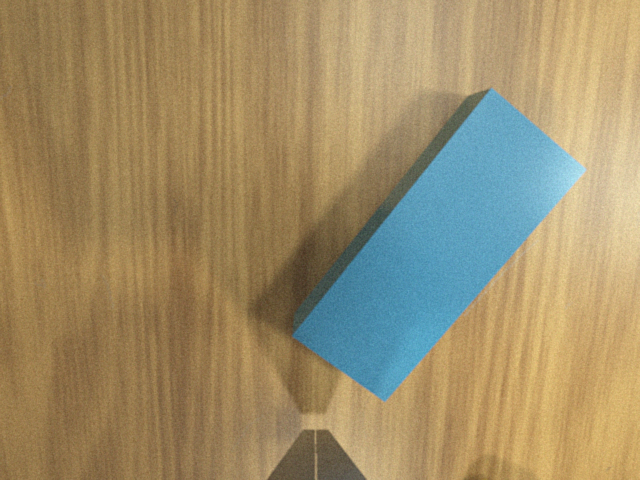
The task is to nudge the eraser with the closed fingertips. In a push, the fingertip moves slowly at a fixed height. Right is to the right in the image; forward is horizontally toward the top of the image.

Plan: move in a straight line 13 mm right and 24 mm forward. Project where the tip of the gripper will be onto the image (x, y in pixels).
[375, 342]

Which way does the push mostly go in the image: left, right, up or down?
up

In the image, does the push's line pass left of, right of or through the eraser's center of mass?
Through it

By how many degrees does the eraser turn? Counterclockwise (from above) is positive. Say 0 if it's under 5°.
0

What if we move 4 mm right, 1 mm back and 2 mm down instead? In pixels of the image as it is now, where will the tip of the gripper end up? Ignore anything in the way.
[334, 444]

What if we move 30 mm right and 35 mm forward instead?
[456, 297]

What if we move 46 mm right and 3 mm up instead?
[523, 450]
